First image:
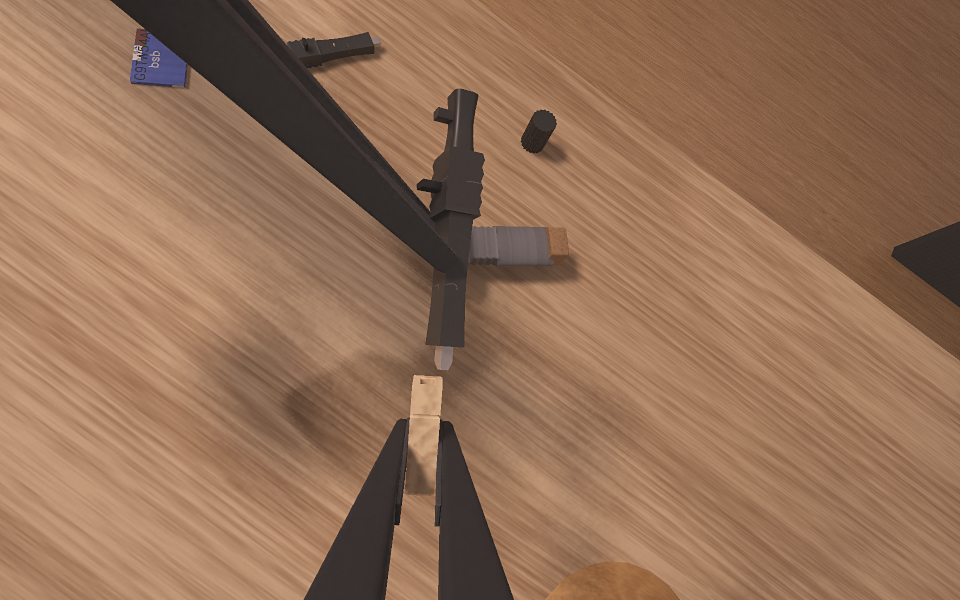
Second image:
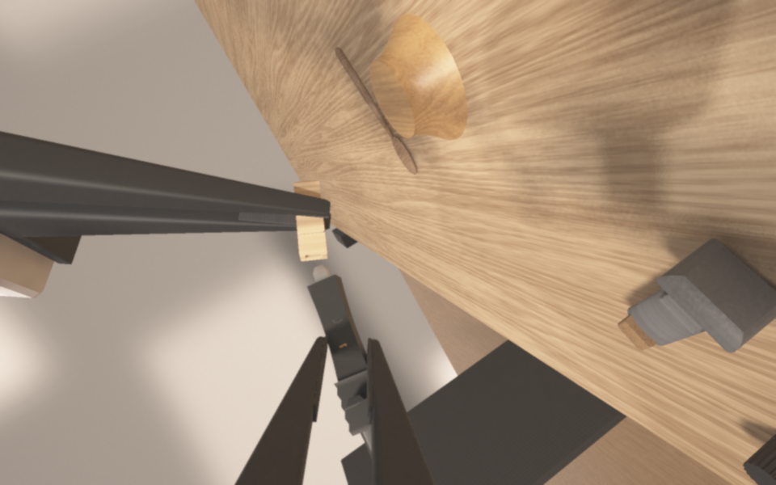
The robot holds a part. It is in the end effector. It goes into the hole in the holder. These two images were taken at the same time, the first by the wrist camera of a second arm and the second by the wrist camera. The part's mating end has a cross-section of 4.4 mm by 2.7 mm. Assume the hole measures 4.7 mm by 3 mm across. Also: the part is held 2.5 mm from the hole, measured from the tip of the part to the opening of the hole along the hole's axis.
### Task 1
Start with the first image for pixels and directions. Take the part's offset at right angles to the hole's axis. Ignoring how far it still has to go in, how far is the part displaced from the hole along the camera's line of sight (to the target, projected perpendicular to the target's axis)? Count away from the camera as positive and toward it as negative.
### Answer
+1.3 mm
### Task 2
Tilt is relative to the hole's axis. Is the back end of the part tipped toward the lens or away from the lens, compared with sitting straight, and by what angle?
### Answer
Away from the lens, 12°
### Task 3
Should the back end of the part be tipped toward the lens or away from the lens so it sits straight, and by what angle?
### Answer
Toward the lens, 12°
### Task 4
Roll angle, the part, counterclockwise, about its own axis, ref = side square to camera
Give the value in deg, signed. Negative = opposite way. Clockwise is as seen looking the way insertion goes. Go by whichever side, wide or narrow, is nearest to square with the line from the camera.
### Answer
21
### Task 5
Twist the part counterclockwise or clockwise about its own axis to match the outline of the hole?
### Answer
clockwise
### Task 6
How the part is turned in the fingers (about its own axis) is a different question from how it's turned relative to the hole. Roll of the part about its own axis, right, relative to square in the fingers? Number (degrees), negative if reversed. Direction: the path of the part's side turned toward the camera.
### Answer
18
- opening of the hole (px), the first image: (427, 381)
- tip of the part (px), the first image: (442, 369)
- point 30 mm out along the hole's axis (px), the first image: (437, 247)
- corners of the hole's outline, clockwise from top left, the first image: (421, 377), (434, 378), (434, 384), (420, 383)
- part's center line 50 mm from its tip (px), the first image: (458, 156)
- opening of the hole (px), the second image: (313, 256)
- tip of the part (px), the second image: (319, 266)
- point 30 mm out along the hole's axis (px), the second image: (323, 354)
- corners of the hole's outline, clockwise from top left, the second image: (305, 255), (321, 253), (321, 257), (306, 258)
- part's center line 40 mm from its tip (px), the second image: (361, 391)
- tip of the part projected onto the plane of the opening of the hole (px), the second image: (318, 259)
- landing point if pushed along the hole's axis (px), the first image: (441, 380)
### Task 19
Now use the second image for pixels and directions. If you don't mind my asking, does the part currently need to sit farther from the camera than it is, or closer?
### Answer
closer
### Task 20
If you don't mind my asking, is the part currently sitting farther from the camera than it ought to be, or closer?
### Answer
farther
